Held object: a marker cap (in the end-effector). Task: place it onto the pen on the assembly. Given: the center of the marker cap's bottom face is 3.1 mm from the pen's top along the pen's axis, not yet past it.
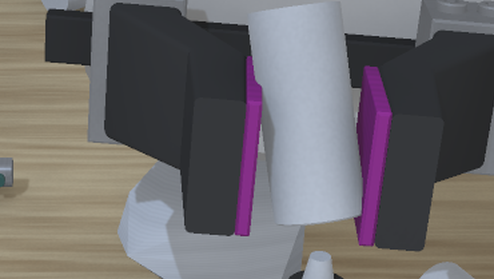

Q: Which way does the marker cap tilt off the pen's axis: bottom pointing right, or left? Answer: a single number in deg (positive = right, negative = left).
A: 12

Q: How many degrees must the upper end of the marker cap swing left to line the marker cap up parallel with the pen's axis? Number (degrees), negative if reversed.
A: -12

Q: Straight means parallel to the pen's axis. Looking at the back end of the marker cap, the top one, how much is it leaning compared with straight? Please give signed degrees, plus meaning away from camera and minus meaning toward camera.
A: +21°

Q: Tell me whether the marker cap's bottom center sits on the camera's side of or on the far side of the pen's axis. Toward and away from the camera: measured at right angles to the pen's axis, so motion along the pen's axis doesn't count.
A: far side

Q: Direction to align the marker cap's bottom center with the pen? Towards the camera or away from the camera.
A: towards
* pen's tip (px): (320, 256)
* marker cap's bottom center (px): (320, 218)
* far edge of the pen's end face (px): (321, 251)
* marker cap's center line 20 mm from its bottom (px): (304, 96)
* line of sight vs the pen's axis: 60 degrees
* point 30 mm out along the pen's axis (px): (336, 83)
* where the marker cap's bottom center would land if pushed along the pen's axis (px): (318, 234)
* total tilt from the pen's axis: 24 degrees
